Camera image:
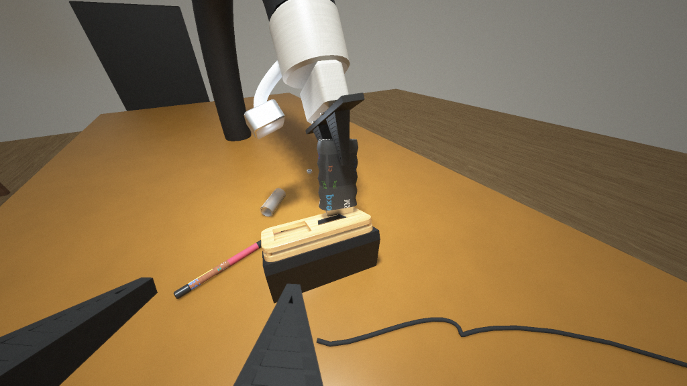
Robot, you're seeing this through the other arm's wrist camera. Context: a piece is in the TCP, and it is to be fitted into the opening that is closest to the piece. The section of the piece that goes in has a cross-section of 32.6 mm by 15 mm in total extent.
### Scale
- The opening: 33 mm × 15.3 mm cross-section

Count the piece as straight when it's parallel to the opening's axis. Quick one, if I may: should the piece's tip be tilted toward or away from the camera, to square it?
Toward
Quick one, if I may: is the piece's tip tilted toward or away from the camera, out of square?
Away
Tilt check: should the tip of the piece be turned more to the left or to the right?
right
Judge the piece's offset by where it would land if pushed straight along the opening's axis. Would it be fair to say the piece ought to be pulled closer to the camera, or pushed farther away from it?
pulled
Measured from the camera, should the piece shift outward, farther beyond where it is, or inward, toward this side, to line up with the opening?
Inward
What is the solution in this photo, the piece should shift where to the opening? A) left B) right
A
